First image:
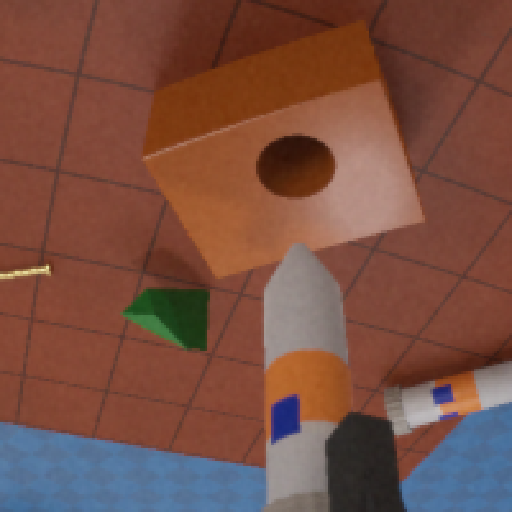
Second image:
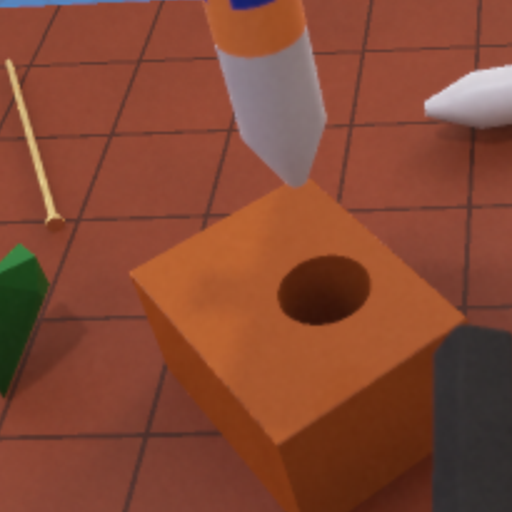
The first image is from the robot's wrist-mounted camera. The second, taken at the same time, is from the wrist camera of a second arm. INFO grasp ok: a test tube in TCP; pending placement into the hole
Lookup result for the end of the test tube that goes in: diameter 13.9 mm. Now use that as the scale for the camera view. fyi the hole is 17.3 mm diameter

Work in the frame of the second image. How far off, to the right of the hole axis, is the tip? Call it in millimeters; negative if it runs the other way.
-0.1
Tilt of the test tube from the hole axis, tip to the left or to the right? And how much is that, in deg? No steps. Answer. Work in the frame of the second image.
0 degrees
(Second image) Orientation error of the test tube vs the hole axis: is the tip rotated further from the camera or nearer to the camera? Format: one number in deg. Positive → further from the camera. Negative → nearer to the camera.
0
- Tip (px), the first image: (299, 249)
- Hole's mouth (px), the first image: (296, 167)
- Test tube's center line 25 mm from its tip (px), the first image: (305, 348)
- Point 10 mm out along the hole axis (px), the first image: (298, 195)
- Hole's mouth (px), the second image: (324, 289)
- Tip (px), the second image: (297, 180)
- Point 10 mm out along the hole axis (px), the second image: (315, 251)
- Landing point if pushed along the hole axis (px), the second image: (323, 287)
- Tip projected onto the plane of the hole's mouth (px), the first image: (293, 167)
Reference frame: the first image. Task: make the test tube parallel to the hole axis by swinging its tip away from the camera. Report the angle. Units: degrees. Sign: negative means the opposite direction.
0
